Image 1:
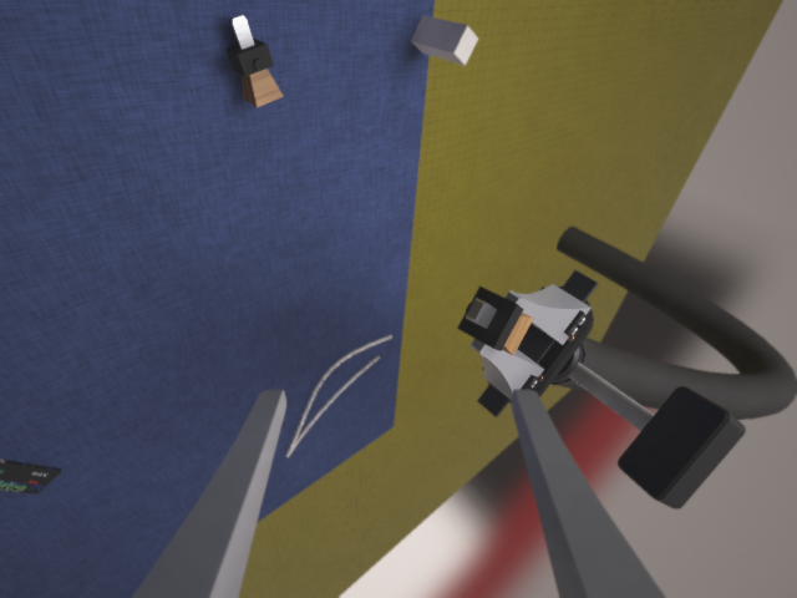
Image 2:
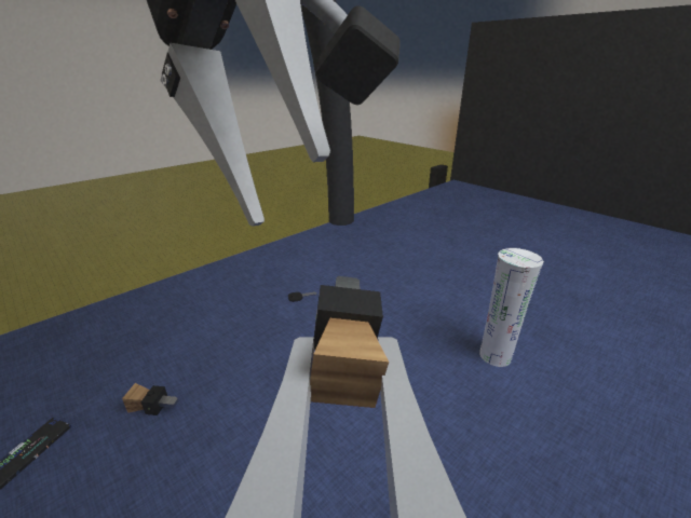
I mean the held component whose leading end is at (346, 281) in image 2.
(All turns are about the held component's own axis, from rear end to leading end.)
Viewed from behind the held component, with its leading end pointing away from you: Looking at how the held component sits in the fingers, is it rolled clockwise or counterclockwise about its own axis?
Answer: Clockwise
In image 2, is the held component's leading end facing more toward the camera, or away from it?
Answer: Away
